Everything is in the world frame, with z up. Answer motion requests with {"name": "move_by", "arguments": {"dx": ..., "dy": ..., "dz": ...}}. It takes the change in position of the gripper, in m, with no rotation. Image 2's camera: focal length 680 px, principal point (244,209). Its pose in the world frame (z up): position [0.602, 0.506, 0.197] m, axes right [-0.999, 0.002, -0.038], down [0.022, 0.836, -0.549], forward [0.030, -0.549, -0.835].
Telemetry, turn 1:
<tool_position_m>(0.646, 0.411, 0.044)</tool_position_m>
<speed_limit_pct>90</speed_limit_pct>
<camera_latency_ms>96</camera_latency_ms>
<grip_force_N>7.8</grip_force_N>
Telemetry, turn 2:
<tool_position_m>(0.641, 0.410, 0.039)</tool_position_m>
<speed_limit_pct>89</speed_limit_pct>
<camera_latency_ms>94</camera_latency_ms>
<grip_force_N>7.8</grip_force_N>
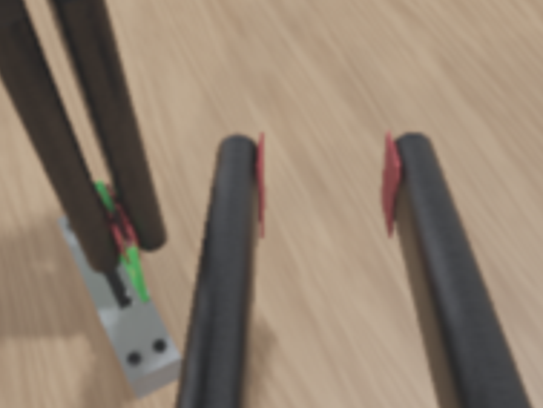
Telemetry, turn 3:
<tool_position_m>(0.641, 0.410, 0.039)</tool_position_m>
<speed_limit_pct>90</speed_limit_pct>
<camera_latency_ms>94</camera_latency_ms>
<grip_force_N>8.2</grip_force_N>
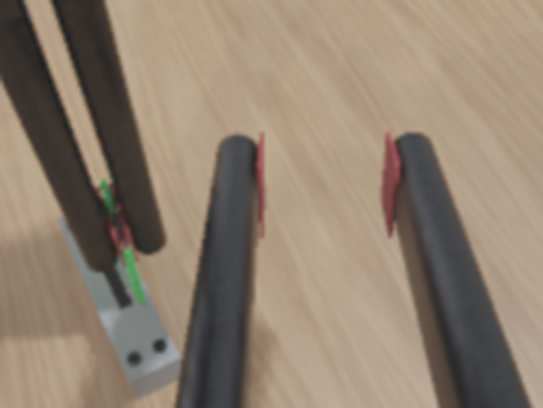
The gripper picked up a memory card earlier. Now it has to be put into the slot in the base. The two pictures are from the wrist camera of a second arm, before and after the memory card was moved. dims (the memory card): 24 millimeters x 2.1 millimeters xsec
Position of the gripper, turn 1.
(0.646, 0.411, 0.044)

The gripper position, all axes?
(0.641, 0.410, 0.039)
